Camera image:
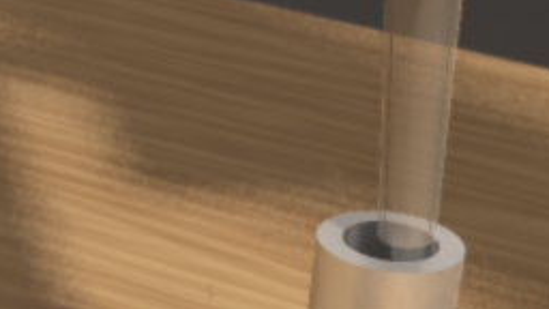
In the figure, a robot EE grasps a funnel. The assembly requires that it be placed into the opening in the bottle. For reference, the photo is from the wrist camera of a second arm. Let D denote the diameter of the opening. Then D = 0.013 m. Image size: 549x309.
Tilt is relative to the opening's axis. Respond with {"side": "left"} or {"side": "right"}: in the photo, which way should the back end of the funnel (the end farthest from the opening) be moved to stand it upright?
{"side": "right"}
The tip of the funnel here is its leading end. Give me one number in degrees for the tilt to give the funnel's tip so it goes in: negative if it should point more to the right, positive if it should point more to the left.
+3.6°
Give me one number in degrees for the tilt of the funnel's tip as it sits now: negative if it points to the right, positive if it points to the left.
-3.6°
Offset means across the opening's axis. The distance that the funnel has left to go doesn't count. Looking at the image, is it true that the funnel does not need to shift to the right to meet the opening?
Yes
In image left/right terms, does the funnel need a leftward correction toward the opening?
Yes
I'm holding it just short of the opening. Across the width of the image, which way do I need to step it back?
To the left.
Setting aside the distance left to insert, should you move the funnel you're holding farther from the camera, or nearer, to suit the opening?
Farther
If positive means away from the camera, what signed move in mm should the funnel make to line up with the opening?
+1.9 mm
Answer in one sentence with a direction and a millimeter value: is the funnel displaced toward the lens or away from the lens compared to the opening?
It is displaced 1.9 mm toward the lens.
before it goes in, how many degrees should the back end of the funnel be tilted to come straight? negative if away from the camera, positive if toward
-3.0°
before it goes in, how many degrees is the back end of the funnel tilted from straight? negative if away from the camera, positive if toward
+3.0°
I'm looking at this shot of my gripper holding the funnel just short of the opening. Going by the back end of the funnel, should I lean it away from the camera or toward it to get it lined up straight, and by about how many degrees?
Away from the camera, 3.0°
